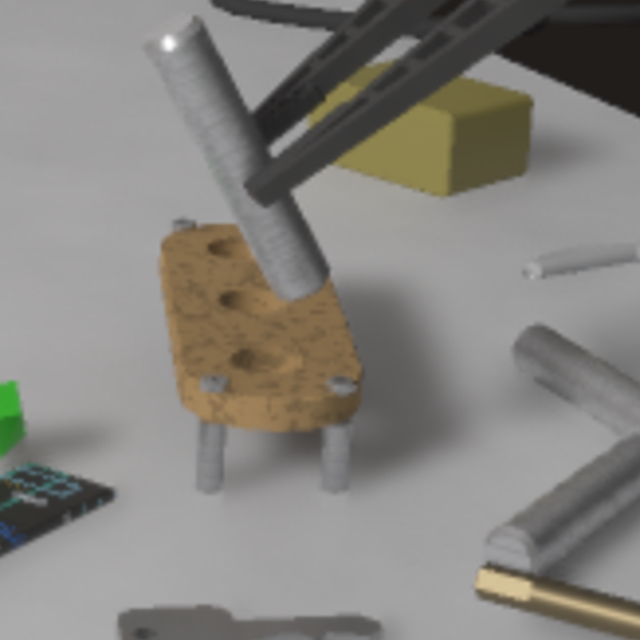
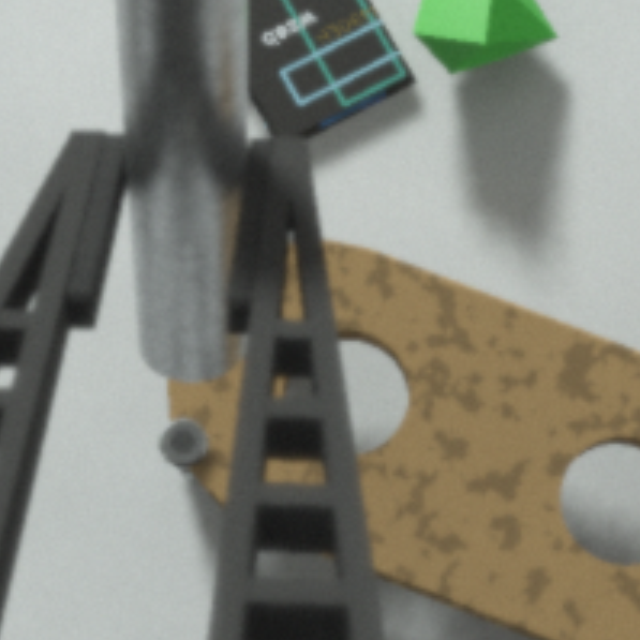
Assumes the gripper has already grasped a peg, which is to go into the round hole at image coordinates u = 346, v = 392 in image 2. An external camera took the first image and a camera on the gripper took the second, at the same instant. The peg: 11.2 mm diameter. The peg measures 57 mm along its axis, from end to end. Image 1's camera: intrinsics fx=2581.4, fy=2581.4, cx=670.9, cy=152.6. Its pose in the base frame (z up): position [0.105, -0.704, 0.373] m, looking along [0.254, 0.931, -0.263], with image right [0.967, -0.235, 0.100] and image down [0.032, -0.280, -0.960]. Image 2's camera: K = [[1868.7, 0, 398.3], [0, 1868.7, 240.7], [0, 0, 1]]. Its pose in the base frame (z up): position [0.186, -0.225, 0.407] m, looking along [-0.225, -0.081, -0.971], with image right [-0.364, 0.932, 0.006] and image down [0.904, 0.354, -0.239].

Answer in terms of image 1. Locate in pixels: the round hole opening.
(268, 359)

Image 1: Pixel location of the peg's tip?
(305, 286)

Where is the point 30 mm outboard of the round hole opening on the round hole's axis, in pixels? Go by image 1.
(277, 208)

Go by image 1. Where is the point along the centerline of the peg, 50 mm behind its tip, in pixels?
(186, 60)

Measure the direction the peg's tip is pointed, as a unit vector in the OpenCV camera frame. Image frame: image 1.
[0.35, 0.81, 0.47]

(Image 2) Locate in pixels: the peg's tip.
(193, 348)

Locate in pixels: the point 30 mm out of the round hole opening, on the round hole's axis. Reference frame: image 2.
(339, 342)

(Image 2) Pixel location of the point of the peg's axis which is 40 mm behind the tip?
(183, 50)

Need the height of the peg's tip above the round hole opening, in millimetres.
19.8 mm

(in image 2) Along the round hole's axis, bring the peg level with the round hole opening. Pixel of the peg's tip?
(210, 380)

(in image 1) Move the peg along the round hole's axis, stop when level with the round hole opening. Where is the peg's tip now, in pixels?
(298, 388)

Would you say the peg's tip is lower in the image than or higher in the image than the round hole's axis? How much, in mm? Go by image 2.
Higher, 1.3 mm

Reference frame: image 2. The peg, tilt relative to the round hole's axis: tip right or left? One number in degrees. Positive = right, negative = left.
-3

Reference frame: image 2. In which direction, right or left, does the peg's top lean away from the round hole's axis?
Right

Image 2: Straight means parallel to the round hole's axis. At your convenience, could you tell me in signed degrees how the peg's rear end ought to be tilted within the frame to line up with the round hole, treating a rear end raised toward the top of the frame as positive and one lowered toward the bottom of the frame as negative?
-30°
